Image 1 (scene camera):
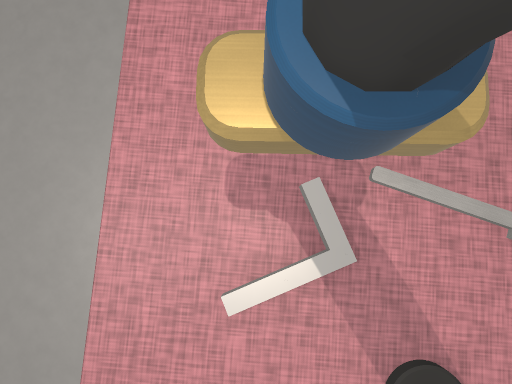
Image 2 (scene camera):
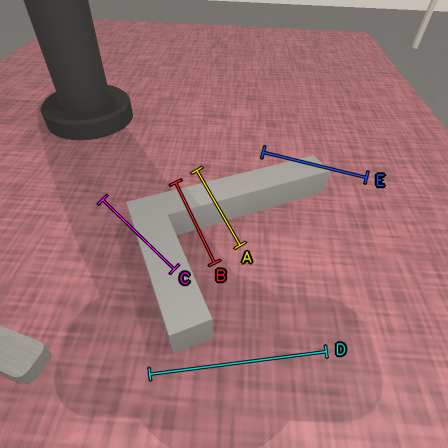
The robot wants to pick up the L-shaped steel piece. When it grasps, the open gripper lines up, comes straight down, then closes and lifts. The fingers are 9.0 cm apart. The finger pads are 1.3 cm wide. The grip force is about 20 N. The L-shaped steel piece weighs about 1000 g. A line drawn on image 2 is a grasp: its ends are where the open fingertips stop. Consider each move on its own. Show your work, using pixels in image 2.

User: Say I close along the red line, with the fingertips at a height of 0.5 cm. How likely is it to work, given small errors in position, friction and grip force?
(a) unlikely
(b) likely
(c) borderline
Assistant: Open fingertips: (175, 182) and (214, 262)
Way in: clear.
The fingers overlap it by 1.8 cm from their tips.
Width at the pads: 2.3 cm
Once gripped, the pads press on it head-on.
Weight: about 1000 g
Center of mass: (215, 220), 2.2 cm horizontally from the middle of where it's gripped
The pads can hold that.
Answer: b

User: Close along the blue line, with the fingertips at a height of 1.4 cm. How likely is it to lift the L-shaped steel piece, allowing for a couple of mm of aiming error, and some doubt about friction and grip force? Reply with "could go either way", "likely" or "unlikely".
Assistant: Open fingertips: (263, 152) and (366, 177)
Way in: clear.
The fingers overlap it by 0.9 cm from their tips.
They meet a corner or a slope.
That's too steep for friction to hold.
Answer: unlikely

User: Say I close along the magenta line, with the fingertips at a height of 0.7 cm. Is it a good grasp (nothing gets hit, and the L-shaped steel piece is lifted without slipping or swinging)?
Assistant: Open fingertips: (102, 199) and (174, 269)
Way in: a finger hits the L-shaped steel piece at (168, 265).
Answer: No

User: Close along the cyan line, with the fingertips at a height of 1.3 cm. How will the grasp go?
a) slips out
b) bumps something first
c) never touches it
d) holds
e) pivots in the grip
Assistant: Open fingertips: (149, 374) and (326, 351)
Way in: clear.
Between the pads: nothing. They close 0.7 cm to the side of it.
Answer: c
